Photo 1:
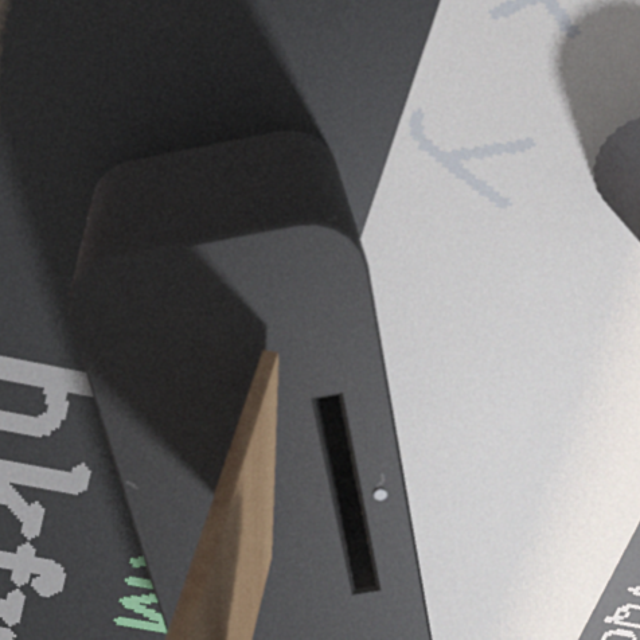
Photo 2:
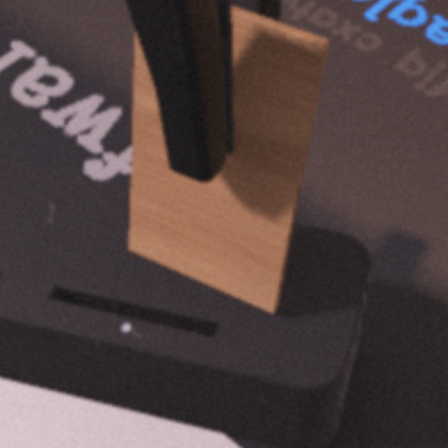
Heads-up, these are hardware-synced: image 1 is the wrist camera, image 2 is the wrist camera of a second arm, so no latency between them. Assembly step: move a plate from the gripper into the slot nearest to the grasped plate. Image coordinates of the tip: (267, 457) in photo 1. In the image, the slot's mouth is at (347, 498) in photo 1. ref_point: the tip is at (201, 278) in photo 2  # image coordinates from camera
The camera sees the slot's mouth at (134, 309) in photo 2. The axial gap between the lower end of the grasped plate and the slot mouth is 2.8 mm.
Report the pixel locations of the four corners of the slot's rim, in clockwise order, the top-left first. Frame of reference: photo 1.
(315, 400), (339, 396), (377, 588), (355, 592)

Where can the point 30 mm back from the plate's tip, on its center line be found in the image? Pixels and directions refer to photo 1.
(226, 603)

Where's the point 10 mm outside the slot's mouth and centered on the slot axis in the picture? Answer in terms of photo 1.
(356, 544)

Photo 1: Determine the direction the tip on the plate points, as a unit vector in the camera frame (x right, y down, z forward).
[0.23, -0.36, 0.90]

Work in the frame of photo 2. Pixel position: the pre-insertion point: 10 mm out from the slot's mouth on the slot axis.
(129, 286)

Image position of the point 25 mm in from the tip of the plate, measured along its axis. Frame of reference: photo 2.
(210, 196)

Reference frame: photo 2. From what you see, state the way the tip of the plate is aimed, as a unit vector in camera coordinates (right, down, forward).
[-0.12, 0.71, 0.69]

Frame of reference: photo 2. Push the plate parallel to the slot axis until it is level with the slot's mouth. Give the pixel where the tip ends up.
(202, 285)

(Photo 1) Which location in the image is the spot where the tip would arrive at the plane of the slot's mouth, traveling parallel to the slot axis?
(266, 445)

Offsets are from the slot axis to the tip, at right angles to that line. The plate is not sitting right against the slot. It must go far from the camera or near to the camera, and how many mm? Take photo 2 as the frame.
Near to the camera, by 3.9 mm.

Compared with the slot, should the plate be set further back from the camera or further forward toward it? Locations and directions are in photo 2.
Further forward

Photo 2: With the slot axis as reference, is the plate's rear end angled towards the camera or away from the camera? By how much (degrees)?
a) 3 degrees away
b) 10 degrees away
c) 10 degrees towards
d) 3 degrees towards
b

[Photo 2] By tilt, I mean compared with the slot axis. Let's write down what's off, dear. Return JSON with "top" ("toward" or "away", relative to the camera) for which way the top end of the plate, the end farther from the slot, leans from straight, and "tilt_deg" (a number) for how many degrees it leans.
{"top": "away", "tilt_deg": 10}

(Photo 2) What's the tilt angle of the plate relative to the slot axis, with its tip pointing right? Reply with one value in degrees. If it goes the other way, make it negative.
-9

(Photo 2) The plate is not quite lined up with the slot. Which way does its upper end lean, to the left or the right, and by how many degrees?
To the right, 9°

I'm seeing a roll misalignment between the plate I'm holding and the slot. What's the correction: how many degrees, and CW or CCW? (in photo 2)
12° CCW

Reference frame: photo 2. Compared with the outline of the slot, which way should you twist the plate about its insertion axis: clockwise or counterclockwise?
Twist it counterclockwise.

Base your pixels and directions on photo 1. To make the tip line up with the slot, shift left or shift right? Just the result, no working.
right
